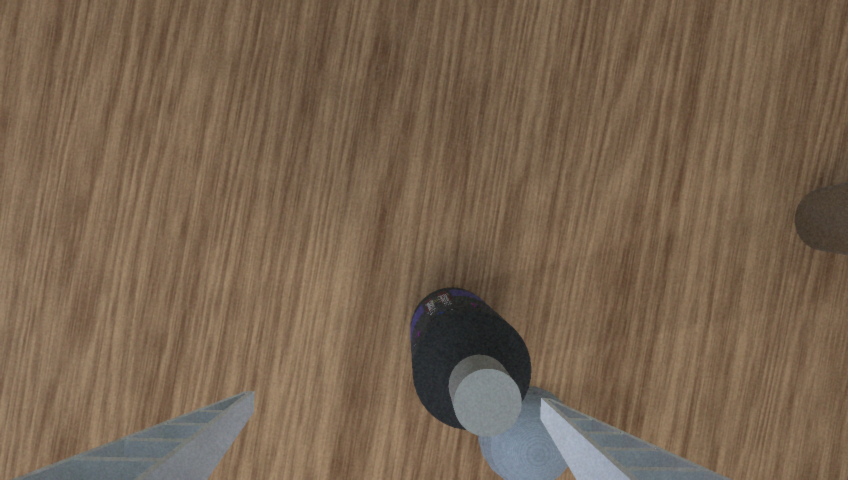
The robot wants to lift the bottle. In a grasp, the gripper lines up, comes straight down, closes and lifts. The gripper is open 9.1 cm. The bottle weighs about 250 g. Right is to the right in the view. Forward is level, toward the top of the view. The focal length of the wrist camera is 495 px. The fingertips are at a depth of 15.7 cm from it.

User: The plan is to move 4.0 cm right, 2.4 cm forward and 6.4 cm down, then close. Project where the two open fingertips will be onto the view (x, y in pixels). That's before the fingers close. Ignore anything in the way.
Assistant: (388, 297) and (589, 303)

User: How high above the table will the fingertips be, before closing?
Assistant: 13.6 cm

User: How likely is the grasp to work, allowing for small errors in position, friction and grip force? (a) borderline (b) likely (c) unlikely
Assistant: c

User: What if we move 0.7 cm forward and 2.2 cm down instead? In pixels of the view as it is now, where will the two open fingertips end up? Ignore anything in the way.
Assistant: (273, 360) and (524, 367)

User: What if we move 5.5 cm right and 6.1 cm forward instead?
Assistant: (427, 208) and (708, 219)

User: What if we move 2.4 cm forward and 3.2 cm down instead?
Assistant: (279, 309) and (518, 316)

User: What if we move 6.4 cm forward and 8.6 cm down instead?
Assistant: (307, 210) and (493, 217)

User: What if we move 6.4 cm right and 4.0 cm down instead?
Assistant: (446, 365) and (668, 371)
